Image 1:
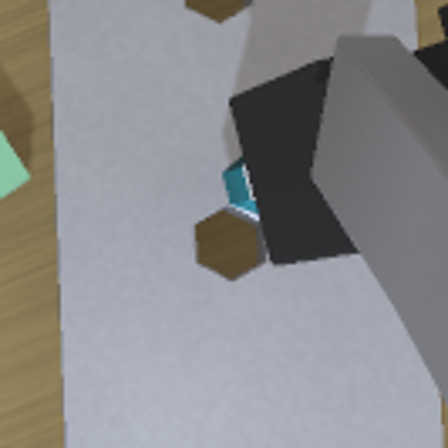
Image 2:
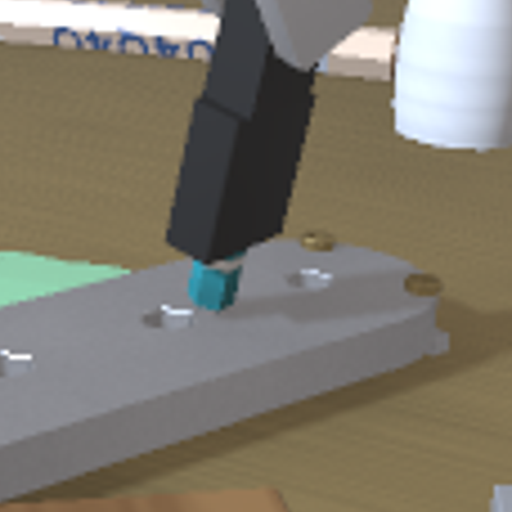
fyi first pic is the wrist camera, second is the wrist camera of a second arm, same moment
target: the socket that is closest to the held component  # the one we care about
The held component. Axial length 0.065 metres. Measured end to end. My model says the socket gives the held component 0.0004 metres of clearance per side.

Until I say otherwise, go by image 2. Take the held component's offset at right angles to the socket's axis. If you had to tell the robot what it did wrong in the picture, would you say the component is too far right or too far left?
I'd say it's too far right.
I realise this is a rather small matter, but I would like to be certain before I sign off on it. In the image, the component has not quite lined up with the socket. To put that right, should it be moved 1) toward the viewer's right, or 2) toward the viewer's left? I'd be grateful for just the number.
2
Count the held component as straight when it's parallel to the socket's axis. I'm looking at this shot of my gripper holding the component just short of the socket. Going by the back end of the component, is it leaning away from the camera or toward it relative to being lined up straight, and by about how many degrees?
Toward the camera, 9°
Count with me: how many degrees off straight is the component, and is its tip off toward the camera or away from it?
9 degrees, away from the camera.
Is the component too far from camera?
Yes
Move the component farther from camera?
No
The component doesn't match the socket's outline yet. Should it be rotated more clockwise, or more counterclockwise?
It should be rotated more clockwise.
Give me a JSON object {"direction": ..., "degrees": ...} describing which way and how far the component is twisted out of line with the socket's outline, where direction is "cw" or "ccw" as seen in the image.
{"direction": "ccw", "degrees": 12}
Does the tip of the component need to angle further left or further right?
Further right
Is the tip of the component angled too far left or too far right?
Too far left
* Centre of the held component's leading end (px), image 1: [252, 183]
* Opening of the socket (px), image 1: [230, 242]
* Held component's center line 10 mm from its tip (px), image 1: [297, 171]
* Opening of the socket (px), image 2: [167, 319]
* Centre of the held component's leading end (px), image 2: [210, 299]
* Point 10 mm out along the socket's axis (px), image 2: [169, 233]
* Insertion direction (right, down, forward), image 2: [-0.06, 0.87, 0.48]
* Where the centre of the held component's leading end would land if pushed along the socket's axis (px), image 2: [209, 314]
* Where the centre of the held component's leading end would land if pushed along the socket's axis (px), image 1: [249, 185]
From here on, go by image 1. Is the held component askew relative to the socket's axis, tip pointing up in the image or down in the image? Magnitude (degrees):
Down, 1°
